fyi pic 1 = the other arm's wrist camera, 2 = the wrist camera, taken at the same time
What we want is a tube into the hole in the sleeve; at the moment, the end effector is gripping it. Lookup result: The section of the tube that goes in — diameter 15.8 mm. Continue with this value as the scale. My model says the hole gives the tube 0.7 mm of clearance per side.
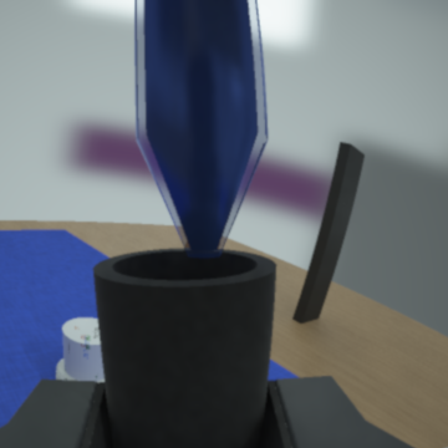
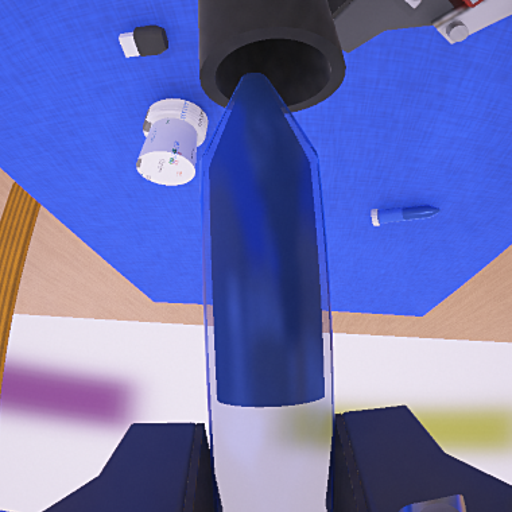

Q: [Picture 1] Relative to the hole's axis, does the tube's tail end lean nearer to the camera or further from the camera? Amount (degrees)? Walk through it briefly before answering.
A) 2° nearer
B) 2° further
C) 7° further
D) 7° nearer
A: Tip at [203, 255]
30 mm back along its center line: [197, 26]
If it were straight, that would be at [195, 22]
The difference has a component of 3.4 px further from the camera
At about 3.28 px/mm, that's 3.4 / 3.28 = 1.0 mm
Its tail end leans asin(1.0 / 30) = 2° that way, so its tip points nearer to the camera
=> B

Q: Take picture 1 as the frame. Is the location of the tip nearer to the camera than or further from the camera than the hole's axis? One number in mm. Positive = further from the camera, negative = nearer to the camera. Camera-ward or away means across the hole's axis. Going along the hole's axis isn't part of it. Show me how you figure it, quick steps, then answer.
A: Picture 1: tip at [203, 255], hole at [184, 262]
Picture 2: tip at [253, 80], hole at [273, 77]
Let g be the gap along the axis, d the offset away from picture 1's camera, and s the offset to the right in picture 1
s ≈ 2.3 mm
In picture 1 it looks 0.8 mm out along the axis: 0.98 g + 0.2 d - 0.01 s = 0.8
In picture 2 it looks -2.9 mm across the axis (right is positive): -0.7 d - 0.71 s = -2.9
Solving: g = 0.5 mm, d = 1.8 mm
=> +1.8
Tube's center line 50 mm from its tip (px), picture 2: [272, 436]
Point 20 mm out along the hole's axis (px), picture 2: [288, 196]
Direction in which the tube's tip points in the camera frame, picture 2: [-0.04, -1.00, 0.03]
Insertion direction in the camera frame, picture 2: [-0.07, -1.00, 0.05]
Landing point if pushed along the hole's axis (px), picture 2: [253, 78]
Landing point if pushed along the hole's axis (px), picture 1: [203, 259]
